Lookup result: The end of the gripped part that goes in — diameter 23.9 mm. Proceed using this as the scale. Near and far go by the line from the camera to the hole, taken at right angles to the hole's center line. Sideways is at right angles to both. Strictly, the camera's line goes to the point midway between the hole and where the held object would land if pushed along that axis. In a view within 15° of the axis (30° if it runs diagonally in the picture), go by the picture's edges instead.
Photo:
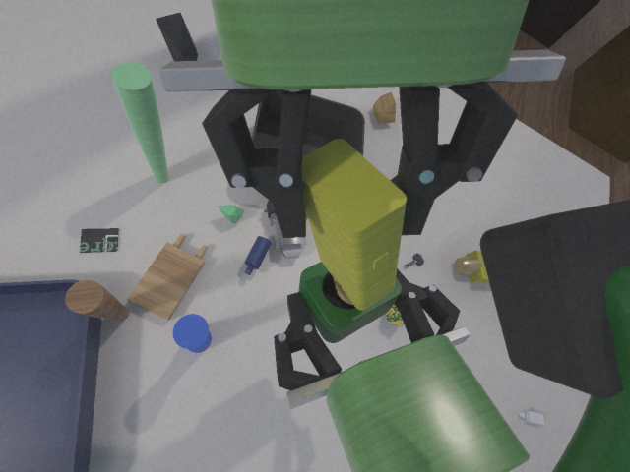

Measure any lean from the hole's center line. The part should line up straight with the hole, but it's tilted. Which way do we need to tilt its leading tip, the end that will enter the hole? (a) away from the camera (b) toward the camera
b
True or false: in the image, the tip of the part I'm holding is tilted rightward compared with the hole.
True
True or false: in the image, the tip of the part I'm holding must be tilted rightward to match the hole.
False
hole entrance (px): [345, 287]
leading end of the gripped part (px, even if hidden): [357, 288]
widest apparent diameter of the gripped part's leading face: 32 px
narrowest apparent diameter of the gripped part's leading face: 29 px
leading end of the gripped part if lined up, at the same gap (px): [346, 283]
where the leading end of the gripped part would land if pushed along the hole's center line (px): [355, 292]
